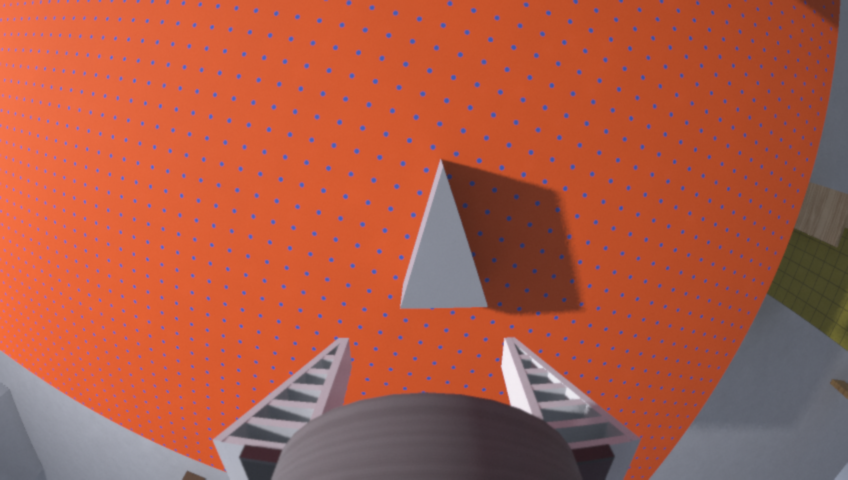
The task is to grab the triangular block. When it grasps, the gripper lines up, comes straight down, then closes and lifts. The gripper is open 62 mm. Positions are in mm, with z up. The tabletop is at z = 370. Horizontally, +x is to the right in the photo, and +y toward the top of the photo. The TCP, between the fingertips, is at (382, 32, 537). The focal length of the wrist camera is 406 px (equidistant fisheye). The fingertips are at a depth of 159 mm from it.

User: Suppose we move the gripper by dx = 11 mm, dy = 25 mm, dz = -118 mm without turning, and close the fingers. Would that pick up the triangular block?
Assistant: No.
